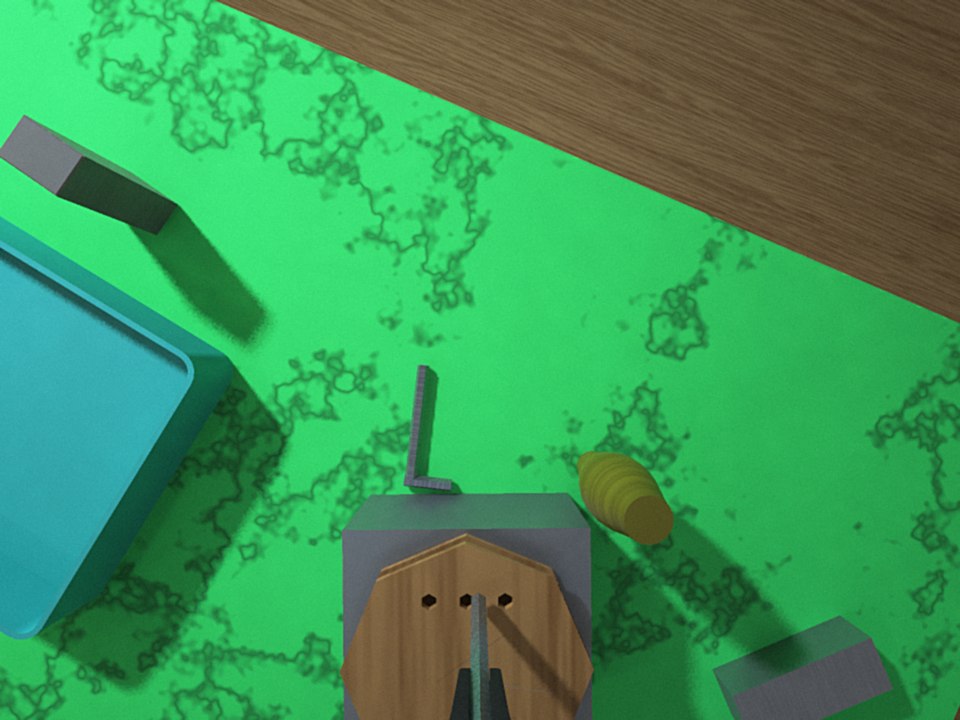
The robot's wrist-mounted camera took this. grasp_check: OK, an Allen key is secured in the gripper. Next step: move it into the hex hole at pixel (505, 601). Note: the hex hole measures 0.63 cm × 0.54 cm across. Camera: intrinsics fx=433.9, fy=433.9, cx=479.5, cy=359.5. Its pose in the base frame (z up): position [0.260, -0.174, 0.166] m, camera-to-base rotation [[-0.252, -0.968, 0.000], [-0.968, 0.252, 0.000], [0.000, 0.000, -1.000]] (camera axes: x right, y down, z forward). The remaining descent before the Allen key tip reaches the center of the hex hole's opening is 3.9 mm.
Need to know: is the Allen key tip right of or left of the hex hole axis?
Left
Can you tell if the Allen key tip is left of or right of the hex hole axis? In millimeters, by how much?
Left, 9.6 mm
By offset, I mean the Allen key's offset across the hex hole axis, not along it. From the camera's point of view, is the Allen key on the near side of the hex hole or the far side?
The near side.
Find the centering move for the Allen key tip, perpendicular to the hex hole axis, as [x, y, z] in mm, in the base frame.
[-4.9, -8.8, 0.0]
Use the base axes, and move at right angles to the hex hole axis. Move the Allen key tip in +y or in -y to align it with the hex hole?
-y
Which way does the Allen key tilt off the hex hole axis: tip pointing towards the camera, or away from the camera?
Towards
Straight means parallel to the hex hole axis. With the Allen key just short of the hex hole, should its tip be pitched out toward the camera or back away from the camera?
Back away from the camera
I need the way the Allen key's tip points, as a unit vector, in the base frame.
[0.06, 0.00, -1.00]
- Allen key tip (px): [478, 600]
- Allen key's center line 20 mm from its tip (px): [479, 639]
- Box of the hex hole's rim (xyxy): [497, 593, 512, 609]
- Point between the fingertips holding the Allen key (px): [479, 678]
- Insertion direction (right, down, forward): [0.00, 0.00, 1.00]
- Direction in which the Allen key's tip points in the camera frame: [-0.01, -0.06, 1.00]
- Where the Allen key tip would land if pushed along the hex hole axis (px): [478, 594]
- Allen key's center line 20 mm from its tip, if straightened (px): [478, 636]
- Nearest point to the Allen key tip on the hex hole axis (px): [505, 607]
